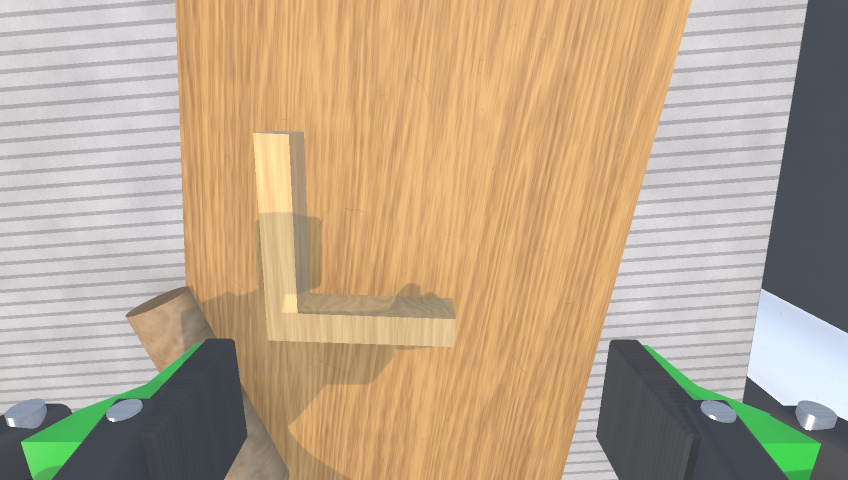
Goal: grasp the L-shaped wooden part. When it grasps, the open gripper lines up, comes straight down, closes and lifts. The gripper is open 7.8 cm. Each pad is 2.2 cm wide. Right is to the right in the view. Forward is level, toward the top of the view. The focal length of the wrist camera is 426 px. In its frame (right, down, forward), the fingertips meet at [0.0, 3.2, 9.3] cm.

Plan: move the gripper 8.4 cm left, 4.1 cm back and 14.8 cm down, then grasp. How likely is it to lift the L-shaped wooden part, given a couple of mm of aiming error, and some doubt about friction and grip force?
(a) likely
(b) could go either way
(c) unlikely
b

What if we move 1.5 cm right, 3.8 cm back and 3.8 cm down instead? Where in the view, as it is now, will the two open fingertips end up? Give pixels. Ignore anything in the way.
[348, 416] and [587, 416]

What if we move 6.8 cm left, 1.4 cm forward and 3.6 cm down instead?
[48, 270] and [320, 271]
